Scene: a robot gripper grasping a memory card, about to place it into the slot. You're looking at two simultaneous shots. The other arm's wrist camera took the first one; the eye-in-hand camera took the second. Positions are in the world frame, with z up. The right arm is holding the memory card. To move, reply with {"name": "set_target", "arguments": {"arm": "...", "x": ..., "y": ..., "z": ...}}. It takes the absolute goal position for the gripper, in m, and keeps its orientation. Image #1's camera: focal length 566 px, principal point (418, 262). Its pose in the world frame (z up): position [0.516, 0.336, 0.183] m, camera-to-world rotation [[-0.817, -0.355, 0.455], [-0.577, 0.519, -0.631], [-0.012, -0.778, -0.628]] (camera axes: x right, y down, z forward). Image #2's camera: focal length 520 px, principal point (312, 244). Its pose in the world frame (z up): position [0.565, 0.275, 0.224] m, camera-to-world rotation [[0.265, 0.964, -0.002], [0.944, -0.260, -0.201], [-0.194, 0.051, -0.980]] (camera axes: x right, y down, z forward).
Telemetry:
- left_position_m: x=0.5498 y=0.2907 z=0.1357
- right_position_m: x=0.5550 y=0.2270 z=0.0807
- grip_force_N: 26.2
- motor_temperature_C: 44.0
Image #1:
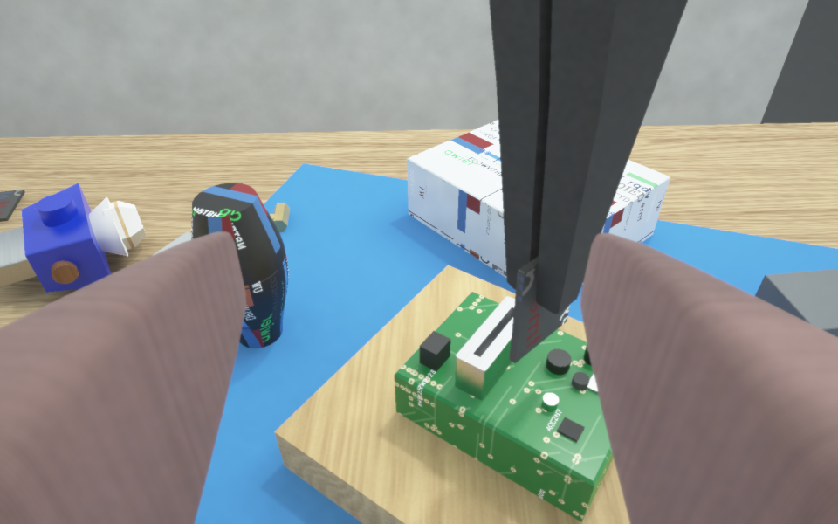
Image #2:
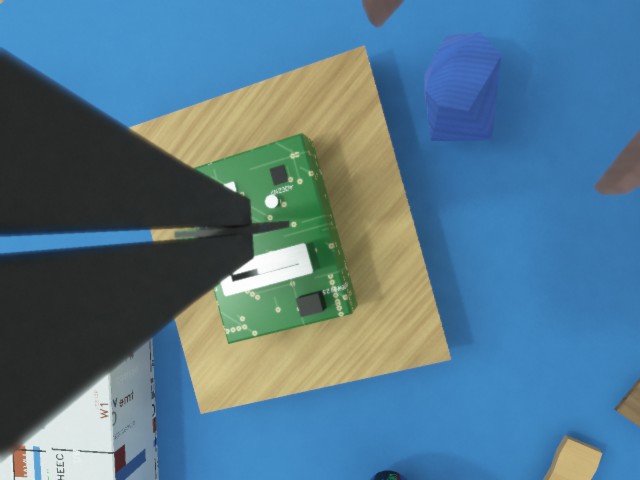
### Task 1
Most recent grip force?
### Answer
26.2 N
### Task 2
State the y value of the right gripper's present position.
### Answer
0.2270
